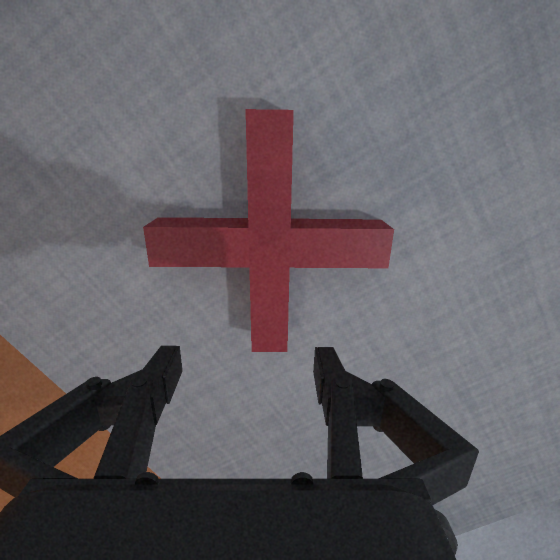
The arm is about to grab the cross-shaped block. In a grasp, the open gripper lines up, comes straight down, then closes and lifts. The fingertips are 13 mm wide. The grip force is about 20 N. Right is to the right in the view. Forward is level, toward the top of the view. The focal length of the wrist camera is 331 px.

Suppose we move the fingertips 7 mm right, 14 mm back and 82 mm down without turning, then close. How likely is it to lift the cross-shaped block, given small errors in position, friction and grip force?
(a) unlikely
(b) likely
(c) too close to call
b
